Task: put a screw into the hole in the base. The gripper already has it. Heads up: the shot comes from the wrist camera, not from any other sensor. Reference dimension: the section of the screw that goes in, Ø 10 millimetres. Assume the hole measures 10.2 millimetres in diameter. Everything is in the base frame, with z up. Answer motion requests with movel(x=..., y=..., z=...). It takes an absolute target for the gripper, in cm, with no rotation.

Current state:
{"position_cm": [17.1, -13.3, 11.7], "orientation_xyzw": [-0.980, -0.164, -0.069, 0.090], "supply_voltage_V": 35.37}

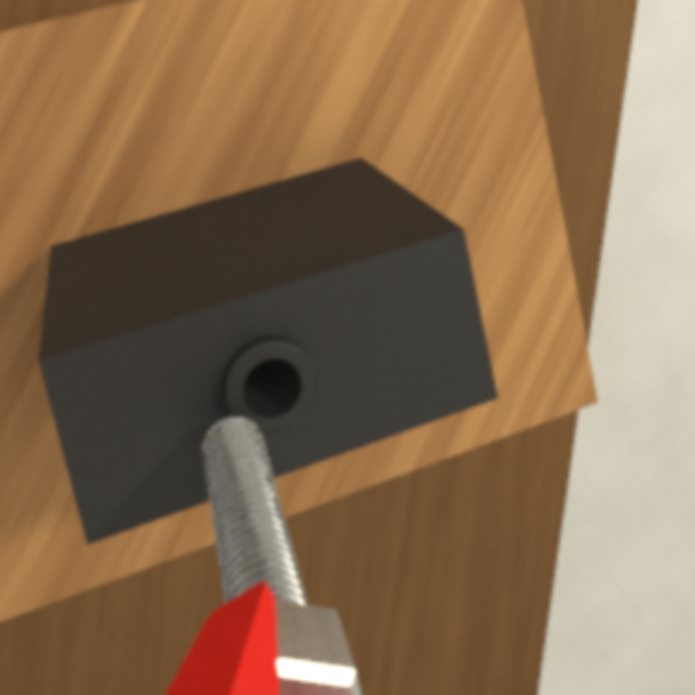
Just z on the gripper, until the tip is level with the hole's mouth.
movel(x=17.1, y=-13.3, z=11.4)
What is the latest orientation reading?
[-0.980, -0.164, -0.069, 0.090]
